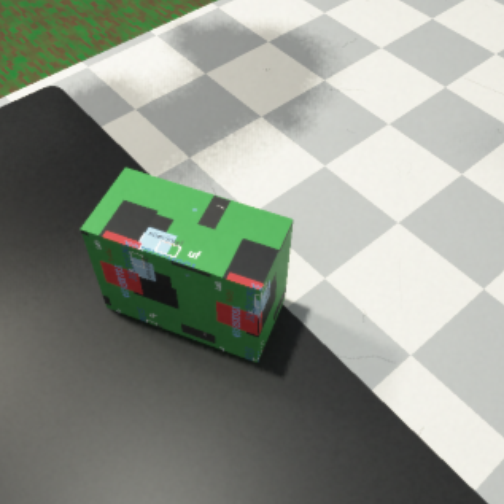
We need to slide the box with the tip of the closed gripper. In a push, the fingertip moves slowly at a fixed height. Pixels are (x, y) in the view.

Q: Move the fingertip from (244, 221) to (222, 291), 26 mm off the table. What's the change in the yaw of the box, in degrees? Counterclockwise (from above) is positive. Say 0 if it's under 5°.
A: -39
